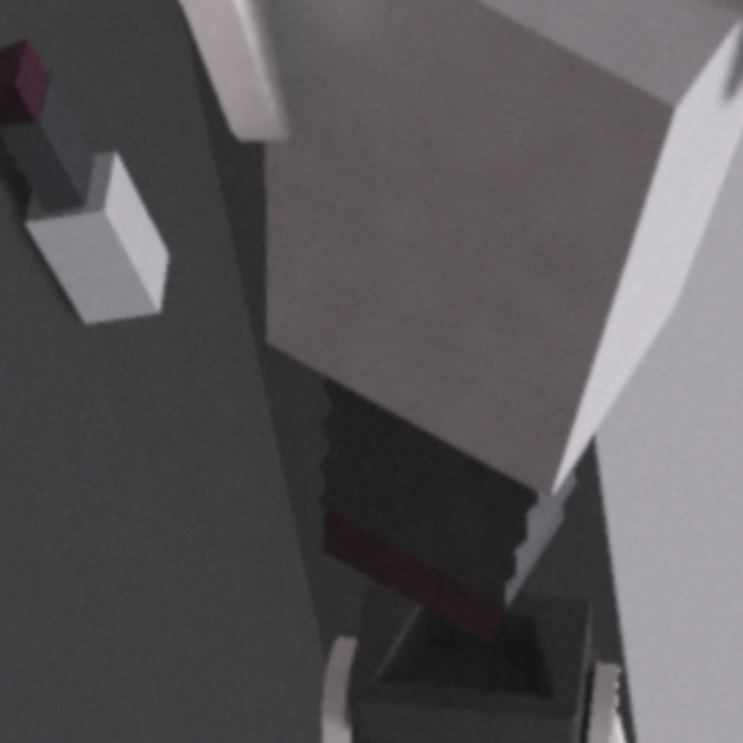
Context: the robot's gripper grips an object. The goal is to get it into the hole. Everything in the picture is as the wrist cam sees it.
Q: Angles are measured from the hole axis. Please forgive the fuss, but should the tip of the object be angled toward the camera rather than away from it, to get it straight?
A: Yes
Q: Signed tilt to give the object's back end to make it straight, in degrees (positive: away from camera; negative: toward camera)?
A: +2°
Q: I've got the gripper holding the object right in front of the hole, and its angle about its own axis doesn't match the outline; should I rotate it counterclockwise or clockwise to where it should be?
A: Rotate it 21° counterclockwise.
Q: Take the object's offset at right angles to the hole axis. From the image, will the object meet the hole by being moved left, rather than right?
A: No
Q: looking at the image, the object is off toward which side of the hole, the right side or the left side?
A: the left side
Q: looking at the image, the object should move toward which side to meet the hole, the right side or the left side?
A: the right side
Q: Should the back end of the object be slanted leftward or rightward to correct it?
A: It should be slanted leftward.
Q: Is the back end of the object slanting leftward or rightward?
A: It slants rightward.
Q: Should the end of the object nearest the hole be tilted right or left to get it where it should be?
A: right
